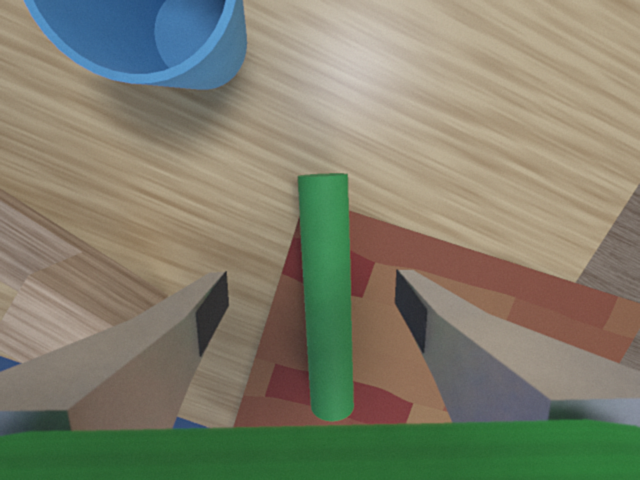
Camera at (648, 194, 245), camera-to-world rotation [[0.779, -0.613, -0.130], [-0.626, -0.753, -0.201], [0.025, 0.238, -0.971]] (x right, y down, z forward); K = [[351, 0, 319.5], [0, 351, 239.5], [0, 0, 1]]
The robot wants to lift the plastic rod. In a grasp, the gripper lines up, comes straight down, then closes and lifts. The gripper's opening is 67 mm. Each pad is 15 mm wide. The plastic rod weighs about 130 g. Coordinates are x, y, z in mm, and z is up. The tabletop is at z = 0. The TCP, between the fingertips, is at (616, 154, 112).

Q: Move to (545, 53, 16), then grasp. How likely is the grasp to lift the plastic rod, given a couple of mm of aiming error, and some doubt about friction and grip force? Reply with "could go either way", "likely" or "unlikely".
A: likely
